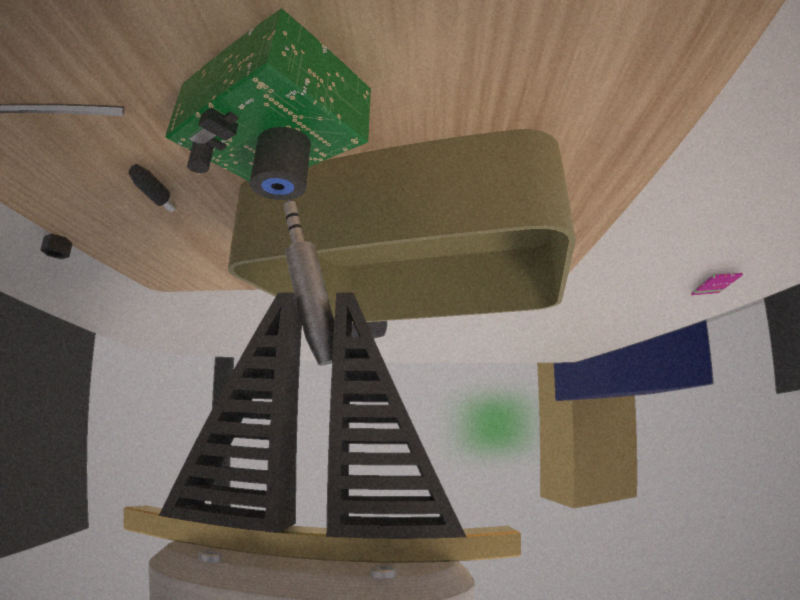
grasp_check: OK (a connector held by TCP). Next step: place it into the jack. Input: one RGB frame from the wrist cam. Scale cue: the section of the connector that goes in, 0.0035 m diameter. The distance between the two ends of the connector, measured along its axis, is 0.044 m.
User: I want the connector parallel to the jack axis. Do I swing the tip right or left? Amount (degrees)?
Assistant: 16 deg right
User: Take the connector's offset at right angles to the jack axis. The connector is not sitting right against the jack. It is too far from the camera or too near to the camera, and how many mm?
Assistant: Too near to the camera, by 2.0 mm.
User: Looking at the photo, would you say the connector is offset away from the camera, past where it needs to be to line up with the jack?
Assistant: No
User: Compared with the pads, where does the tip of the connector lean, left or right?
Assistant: left
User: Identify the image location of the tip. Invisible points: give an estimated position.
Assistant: x=289, y=202
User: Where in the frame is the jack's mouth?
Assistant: x=277, y=186
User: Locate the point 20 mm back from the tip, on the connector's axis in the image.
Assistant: x=304, y=269
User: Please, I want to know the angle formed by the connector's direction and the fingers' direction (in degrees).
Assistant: 18
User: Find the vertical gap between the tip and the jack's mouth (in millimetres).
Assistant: 5.8
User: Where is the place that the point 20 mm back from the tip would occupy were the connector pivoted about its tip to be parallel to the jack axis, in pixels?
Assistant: x=282, y=272
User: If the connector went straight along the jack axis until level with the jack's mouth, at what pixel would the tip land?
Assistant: x=291, y=184
